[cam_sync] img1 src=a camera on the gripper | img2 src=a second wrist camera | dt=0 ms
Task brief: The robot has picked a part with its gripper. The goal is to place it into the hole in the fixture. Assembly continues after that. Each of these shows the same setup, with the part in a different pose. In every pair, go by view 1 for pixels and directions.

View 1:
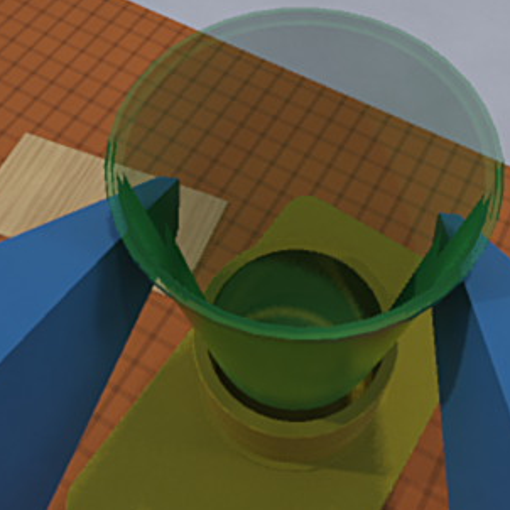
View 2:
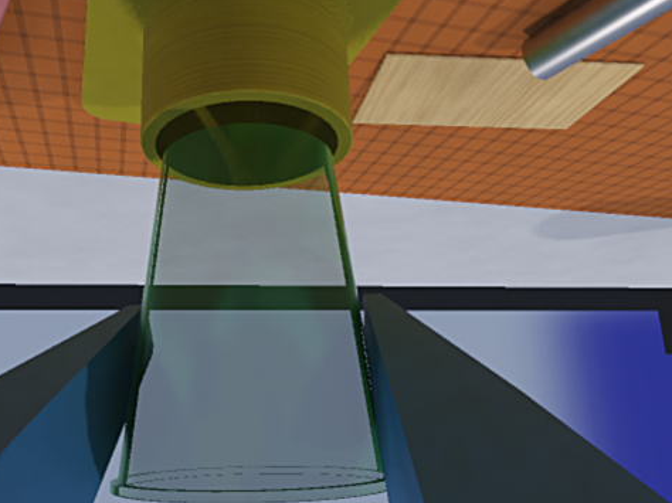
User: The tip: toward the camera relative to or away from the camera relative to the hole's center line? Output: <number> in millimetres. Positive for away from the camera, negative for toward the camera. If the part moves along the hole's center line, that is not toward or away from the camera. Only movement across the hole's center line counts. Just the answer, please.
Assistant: +0.1
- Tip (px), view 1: (296, 323)
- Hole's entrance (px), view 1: (296, 329)
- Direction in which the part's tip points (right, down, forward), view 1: [-0.03, 0.53, 0.85]
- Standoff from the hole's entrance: 4.6 mm

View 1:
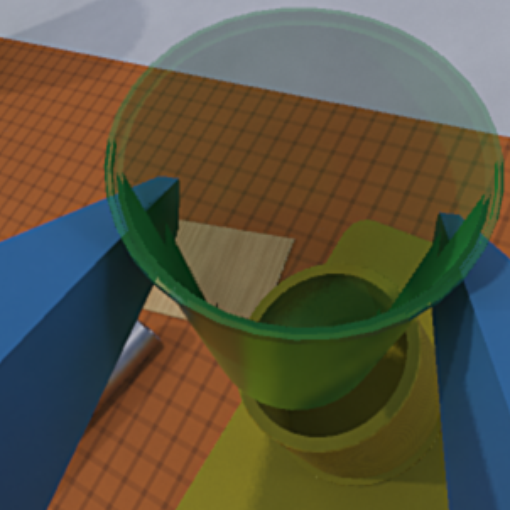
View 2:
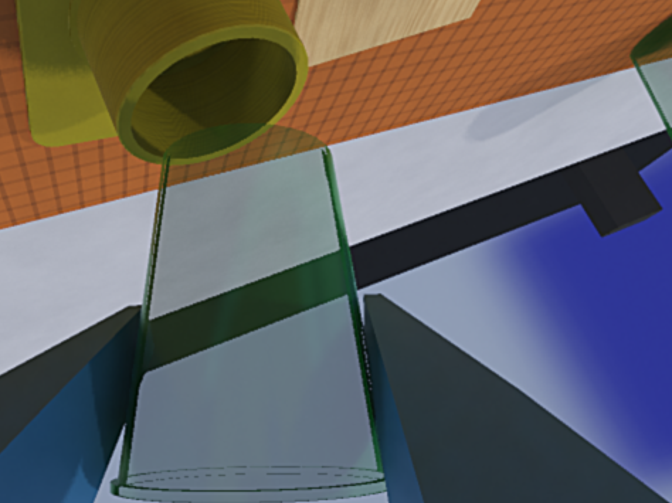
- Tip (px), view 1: (296, 323)
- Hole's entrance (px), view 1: (324, 350)
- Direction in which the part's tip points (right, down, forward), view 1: [-0.03, 0.53, 0.85]
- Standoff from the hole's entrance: 20.1 mm

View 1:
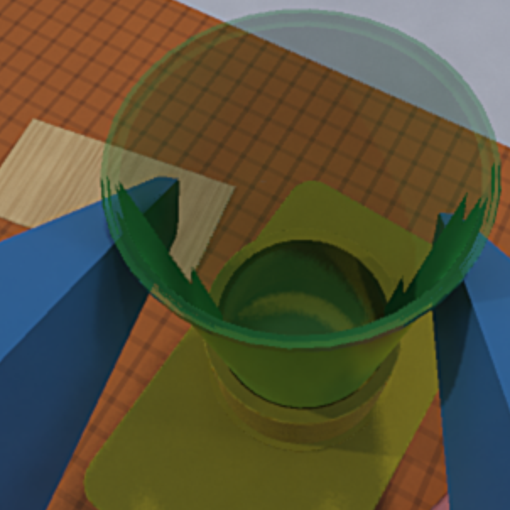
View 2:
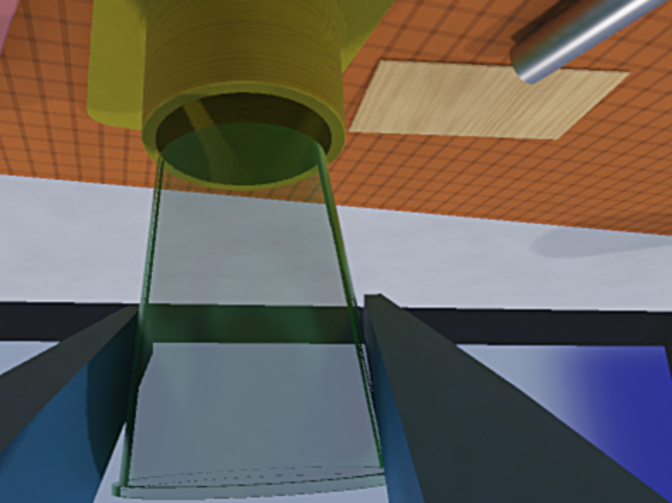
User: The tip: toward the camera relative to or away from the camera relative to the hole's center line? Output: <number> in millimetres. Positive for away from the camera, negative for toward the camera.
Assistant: -2.9
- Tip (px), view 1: (303, 320)
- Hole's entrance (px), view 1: (303, 319)
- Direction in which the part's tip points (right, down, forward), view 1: [0.01, 0.51, 0.86]
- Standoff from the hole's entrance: 8.1 mm
